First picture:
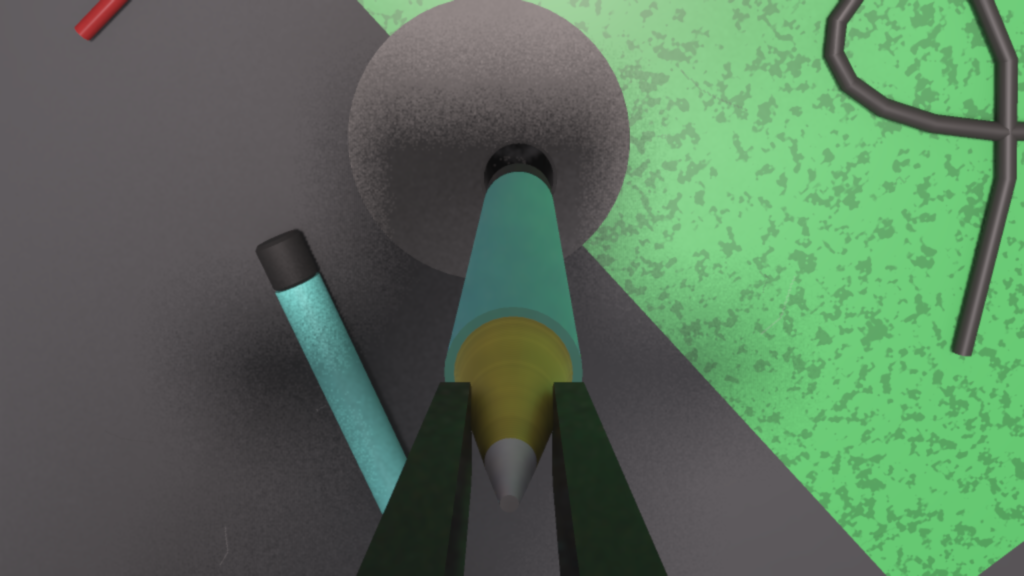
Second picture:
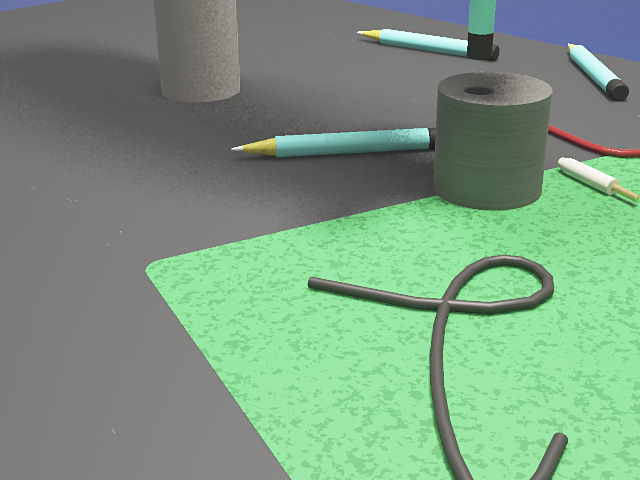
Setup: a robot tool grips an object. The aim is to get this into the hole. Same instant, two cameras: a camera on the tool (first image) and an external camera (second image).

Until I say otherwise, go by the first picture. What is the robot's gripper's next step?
Move the object 0.9 mm up in the image. Then guide it straight in.

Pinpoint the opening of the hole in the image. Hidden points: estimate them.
(518, 178)

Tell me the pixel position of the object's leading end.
(518, 195)

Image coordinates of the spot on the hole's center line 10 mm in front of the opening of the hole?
(519, 185)

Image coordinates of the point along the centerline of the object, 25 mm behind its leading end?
(518, 217)

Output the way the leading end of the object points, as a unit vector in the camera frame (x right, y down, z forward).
[0.01, -0.24, 0.97]

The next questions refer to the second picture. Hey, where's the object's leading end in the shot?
(479, 57)

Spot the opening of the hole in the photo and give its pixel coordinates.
(478, 90)

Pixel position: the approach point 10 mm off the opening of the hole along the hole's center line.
(479, 71)

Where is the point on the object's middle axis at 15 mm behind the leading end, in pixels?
(481, 28)

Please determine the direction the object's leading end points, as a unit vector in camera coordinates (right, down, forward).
[0.01, 0.90, 0.44]

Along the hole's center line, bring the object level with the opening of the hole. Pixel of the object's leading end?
(477, 89)

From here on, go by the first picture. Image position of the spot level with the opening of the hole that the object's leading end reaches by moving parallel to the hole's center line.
(518, 182)
